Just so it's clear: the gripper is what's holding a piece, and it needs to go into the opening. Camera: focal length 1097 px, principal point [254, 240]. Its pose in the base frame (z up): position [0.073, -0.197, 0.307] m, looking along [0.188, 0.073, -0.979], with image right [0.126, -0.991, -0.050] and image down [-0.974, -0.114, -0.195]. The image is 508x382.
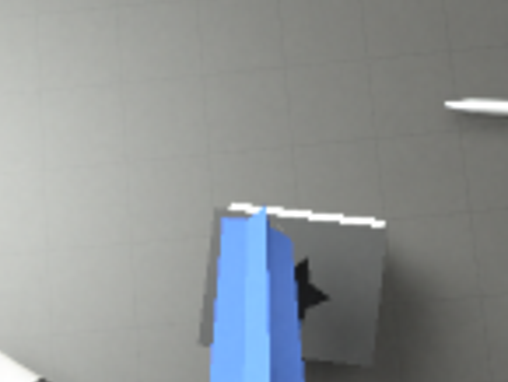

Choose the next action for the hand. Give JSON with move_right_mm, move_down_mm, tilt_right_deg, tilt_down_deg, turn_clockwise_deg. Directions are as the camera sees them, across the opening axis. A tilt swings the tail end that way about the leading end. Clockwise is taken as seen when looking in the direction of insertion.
{"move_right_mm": 6.9, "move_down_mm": 11.6, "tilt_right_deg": -3, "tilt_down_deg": -24, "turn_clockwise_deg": 6}

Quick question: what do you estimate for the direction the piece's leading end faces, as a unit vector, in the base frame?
[0.52, 0.11, -0.85]

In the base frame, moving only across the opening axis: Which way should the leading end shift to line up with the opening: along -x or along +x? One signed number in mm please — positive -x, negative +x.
10.6

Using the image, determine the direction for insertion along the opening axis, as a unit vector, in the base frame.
[0.14, 0.00, -0.99]

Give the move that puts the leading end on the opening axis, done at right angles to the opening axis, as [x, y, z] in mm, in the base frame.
[-10.6, -8.2, -1.5]

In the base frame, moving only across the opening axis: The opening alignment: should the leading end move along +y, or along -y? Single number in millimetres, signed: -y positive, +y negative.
8.2

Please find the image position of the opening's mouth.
[290, 293]

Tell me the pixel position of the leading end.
[253, 237]

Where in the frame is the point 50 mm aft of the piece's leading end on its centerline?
[253, 340]

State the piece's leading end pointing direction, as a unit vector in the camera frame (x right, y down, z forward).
[0.00, -0.35, 0.94]

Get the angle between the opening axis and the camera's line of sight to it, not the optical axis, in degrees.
2.0°

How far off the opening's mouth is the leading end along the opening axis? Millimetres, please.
Can't tell exactly from nearly end-on: probably 26 to 53 mm. A side view would help.

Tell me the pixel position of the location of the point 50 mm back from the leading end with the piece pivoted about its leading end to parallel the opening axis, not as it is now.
[233, 218]

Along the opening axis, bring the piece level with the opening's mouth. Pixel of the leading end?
[262, 245]
